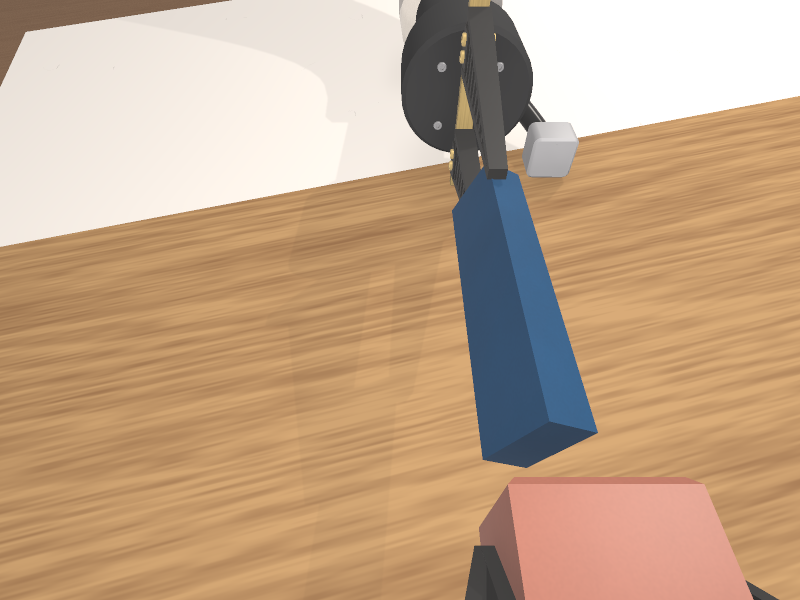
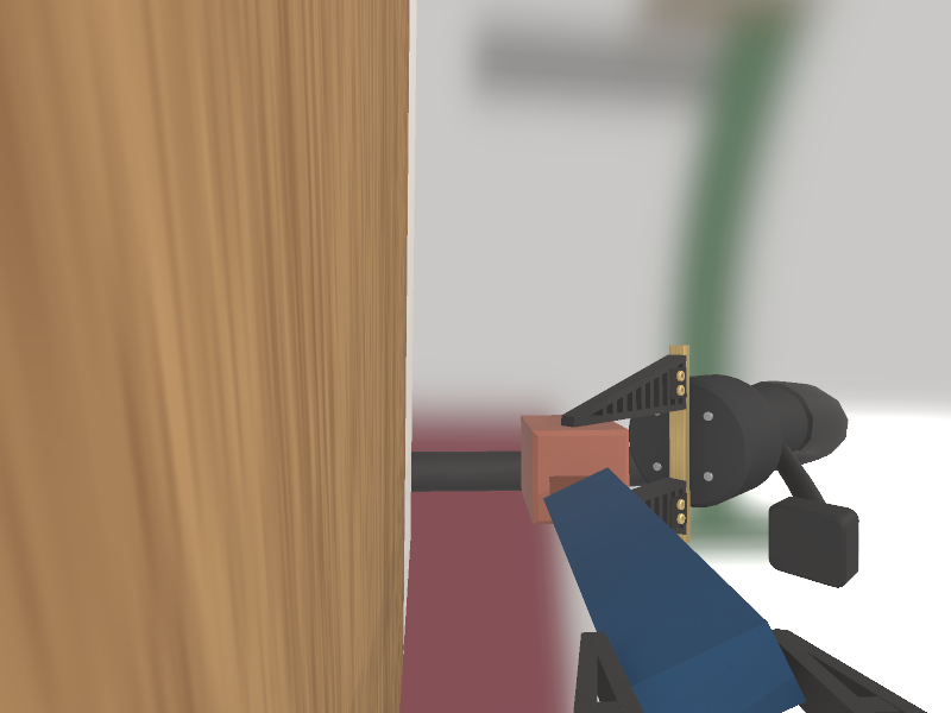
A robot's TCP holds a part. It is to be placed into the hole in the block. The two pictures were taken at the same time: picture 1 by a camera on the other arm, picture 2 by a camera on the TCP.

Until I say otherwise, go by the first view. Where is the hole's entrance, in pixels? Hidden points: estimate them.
[544, 499]
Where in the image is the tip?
[536, 447]
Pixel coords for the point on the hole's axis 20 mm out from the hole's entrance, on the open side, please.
[528, 422]
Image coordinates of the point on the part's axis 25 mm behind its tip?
[520, 368]
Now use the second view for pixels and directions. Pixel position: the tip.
[583, 500]
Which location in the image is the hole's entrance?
[583, 494]
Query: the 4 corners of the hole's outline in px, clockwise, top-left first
[549, 476], [617, 475], [617, 512], [549, 513]
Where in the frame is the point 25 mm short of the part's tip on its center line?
[597, 521]
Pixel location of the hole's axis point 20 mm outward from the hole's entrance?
[594, 509]
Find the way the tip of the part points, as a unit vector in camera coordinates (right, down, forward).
[0.01, -0.02, 1.00]
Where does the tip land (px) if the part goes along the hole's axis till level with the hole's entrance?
[576, 490]
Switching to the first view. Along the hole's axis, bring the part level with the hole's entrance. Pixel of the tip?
[547, 502]
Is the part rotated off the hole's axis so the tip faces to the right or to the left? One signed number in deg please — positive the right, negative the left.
0
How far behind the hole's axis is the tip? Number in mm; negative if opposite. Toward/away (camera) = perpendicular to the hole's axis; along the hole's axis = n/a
3.4
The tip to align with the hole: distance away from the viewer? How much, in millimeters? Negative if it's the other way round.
-3.4
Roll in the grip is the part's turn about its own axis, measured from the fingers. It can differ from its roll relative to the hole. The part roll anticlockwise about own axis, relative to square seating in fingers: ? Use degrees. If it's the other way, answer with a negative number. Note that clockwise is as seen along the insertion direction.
26
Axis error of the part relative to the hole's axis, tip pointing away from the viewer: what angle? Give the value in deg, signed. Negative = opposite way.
-1
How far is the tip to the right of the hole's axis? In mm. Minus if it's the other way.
0.8
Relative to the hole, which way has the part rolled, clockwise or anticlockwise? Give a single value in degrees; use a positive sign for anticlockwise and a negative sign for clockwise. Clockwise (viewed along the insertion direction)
26
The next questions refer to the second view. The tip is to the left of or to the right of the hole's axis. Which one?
left
